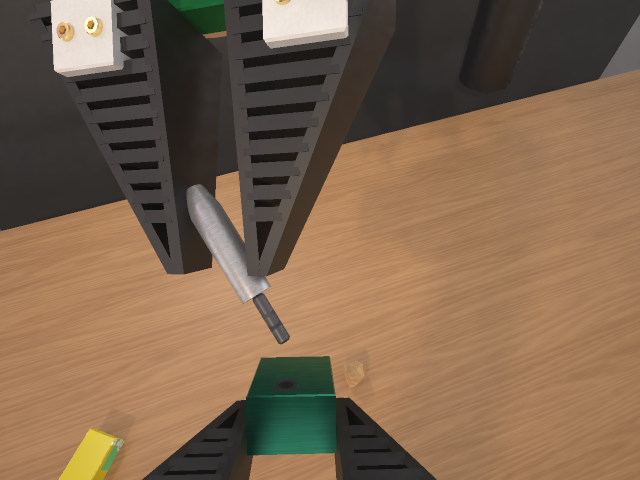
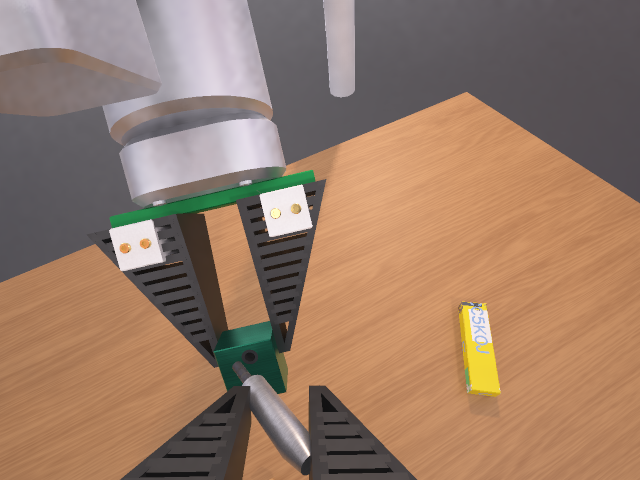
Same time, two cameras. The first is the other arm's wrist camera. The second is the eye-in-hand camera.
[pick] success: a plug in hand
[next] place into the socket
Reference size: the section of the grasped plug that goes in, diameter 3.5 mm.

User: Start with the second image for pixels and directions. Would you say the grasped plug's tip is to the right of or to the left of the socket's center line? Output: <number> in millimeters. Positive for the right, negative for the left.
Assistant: -4.0
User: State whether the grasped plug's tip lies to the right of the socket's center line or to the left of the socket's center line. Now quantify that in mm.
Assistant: 4.0 mm left
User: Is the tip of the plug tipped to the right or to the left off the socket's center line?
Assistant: left
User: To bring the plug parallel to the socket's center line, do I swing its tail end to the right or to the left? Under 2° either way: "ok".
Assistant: left
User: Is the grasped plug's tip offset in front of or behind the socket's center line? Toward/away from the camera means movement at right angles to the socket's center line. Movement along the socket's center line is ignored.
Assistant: in front
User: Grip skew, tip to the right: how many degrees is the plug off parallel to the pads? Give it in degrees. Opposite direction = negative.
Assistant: -33
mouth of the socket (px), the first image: (286, 385)
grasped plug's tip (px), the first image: (285, 341)
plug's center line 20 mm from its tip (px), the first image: (245, 275)
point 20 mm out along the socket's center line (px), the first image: (284, 314)
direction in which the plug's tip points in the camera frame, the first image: [0.54, 0.84, -0.08]
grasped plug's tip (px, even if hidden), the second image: (236, 365)
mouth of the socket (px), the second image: (249, 356)
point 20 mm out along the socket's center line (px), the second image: (240, 390)
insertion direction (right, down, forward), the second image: [-0.04, -0.25, 0.97]
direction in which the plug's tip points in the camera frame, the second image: [-0.57, -0.21, 0.79]
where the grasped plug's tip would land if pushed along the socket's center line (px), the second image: (243, 342)
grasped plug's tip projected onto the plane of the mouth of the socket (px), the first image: (286, 397)
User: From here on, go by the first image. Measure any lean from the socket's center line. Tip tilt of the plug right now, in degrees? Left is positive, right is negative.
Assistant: -31°
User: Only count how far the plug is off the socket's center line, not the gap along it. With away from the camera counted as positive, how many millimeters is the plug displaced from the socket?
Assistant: -7.0 mm
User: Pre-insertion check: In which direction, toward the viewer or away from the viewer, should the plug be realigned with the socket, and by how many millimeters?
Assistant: Away from the viewer, 7.0 mm
